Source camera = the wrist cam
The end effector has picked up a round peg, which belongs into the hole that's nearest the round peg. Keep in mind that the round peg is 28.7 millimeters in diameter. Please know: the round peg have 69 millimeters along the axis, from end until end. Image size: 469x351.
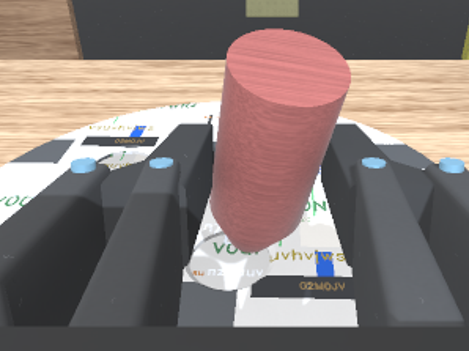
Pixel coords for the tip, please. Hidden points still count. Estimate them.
(249, 233)
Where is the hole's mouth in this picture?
(229, 254)
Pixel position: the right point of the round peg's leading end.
(271, 233)
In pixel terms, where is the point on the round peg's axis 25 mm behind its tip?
(260, 186)
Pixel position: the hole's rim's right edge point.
(270, 251)
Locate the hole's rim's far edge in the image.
(229, 226)
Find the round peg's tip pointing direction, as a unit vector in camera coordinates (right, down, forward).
[-0.16, 0.72, 0.68]
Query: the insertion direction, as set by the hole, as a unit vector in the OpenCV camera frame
[0.00, 0.88, 0.48]
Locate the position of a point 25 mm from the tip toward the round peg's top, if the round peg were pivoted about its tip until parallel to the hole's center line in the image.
(248, 170)
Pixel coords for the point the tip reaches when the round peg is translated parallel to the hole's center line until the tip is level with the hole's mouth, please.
(250, 269)
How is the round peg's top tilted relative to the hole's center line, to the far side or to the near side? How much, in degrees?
near side, 15.6°
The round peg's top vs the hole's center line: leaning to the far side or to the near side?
near side
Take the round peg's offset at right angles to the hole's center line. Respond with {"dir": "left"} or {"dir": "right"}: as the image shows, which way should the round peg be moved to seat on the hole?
{"dir": "left"}
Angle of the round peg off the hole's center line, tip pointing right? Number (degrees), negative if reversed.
-7.8
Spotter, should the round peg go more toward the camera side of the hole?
No
